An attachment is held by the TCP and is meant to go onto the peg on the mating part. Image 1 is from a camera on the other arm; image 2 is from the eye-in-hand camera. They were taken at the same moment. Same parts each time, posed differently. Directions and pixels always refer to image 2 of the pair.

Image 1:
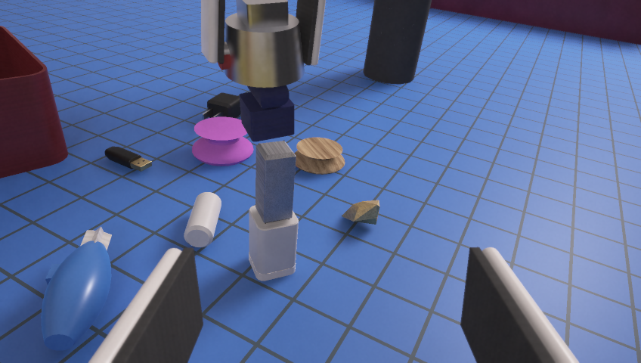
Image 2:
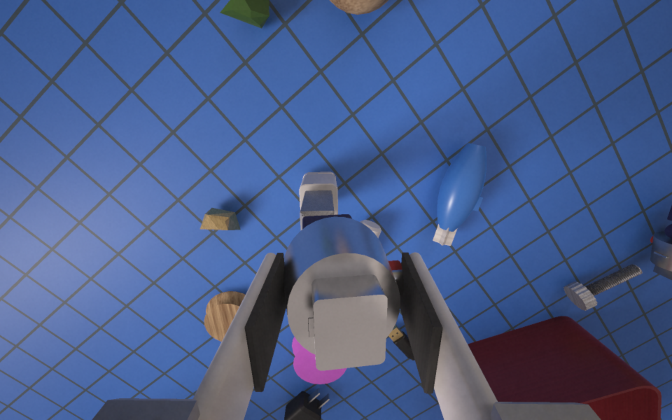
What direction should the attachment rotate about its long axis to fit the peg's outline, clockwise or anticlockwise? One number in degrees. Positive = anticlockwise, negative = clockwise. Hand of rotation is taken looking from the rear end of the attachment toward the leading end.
0
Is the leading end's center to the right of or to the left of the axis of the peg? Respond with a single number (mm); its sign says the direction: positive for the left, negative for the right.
-4.9
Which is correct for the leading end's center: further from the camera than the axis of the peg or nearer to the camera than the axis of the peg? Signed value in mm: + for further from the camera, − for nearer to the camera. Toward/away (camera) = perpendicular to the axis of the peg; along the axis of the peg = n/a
-0.2
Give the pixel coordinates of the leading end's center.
[327, 237]
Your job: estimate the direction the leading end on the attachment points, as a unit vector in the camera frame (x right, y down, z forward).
[-0.12, -0.28, 0.95]

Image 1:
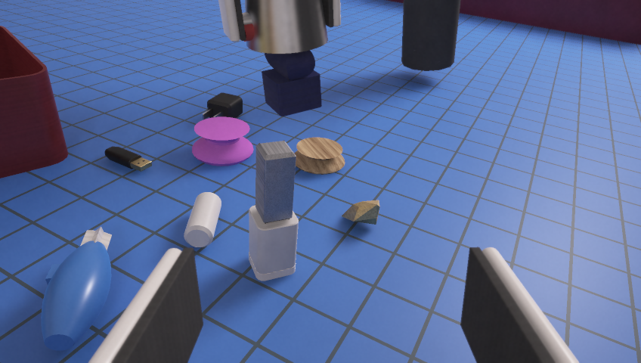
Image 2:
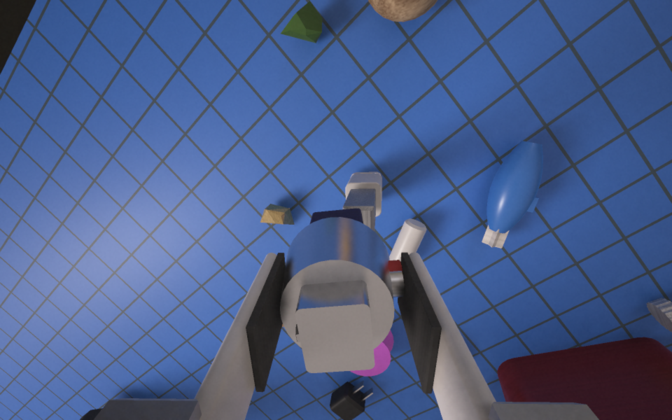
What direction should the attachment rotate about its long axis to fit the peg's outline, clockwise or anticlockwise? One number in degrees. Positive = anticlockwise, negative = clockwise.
-3
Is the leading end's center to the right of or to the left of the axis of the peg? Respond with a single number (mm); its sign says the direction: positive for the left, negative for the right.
8.1
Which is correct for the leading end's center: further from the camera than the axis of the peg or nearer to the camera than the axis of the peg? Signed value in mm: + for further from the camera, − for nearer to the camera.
-2.3
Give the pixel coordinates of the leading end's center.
[338, 232]
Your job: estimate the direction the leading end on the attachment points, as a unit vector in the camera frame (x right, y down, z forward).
[0.02, -0.35, 0.94]

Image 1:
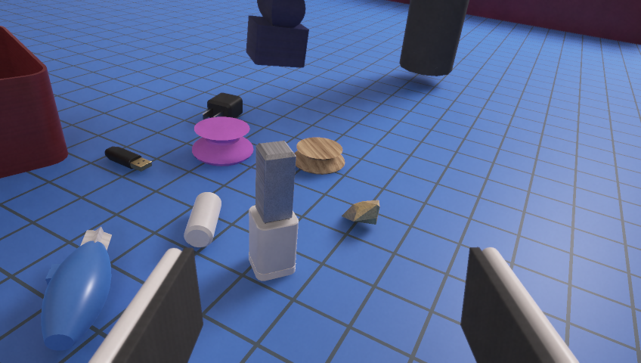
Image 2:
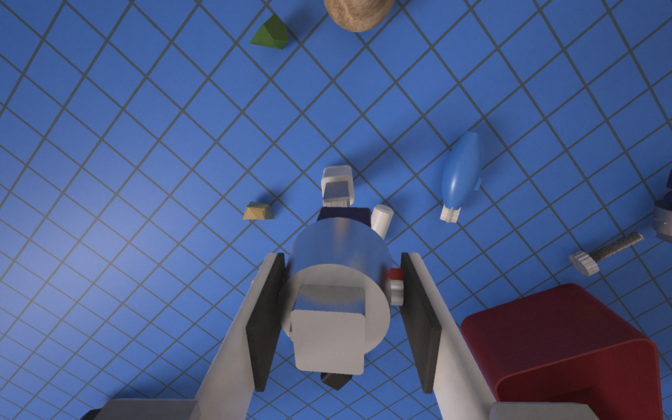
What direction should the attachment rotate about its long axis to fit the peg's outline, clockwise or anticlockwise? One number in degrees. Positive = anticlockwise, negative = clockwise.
5
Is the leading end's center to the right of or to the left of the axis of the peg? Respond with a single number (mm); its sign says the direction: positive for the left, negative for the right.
-4.8
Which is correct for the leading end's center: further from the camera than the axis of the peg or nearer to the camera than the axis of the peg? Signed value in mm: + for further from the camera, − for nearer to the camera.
-10.8
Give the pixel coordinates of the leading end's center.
[345, 229]
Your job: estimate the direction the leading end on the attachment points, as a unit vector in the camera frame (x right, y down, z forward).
[0.10, -0.39, 0.92]

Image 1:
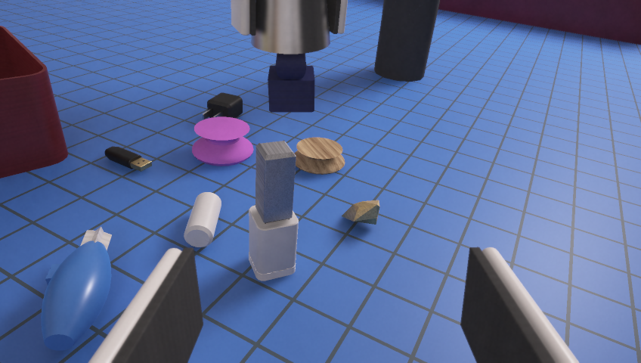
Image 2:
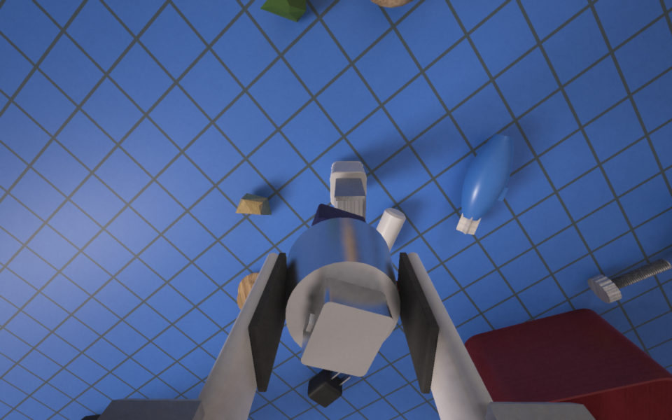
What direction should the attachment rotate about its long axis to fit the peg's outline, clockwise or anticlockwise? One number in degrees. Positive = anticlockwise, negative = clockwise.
21
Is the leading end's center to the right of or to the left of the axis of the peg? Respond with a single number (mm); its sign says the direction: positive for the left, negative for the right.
8.1
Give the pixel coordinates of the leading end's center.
[334, 231]
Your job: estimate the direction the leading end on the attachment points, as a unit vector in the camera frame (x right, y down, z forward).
[-0.05, -0.36, 0.93]
